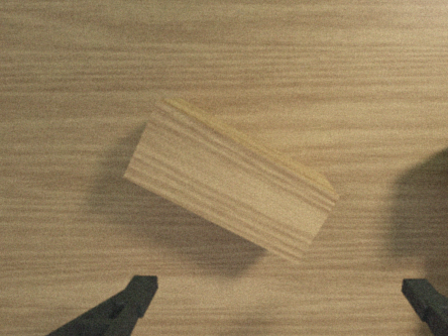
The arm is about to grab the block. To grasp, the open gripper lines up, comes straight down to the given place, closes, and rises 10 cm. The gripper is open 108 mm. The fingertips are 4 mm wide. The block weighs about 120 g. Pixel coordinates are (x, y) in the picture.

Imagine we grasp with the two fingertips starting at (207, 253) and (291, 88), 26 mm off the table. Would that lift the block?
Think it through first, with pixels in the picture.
Way in: clear.
The fingers overlap it by 20 mm from their tips.
Width at the pads: 43 mm
Once gripped, the pads press on it head-on.
Weight: about 120 g
Center of mass: (235, 176), 6 mm horizontally from the middle of where it's gripped
The pads can hold that.
Answer: Yes.
